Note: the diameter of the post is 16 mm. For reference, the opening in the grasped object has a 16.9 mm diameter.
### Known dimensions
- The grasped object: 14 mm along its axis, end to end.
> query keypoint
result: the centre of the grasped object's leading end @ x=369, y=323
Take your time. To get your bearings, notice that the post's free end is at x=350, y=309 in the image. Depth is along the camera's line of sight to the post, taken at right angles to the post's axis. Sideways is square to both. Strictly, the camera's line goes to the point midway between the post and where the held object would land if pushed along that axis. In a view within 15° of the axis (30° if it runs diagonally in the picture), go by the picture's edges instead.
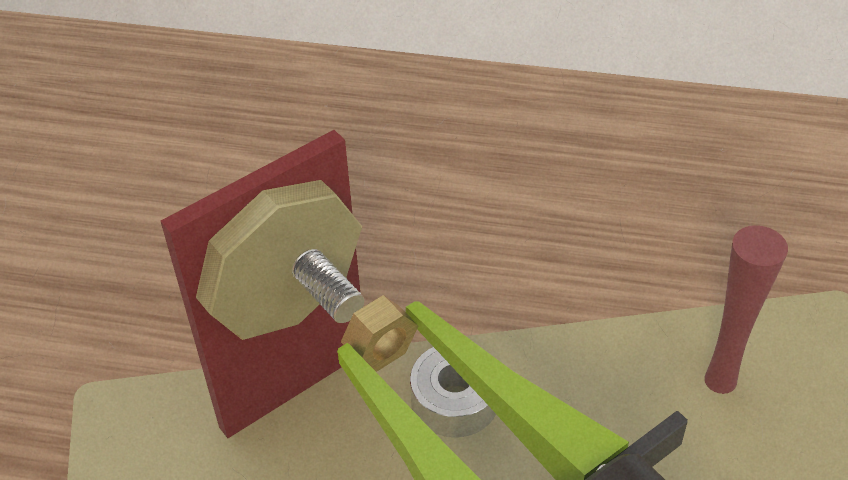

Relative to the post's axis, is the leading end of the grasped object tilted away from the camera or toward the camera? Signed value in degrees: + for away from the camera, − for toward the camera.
0

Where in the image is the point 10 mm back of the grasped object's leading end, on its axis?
x=384, y=338

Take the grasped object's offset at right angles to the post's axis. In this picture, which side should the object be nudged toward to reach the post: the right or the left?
It should be nudged toward the left.

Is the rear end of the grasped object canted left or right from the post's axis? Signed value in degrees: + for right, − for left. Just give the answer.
0

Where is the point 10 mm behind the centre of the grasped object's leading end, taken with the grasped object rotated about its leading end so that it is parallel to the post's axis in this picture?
x=384, y=338

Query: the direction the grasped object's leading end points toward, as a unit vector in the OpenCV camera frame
[-0.61, -0.58, 0.54]

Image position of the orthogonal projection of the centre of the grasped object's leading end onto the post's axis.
x=365, y=325
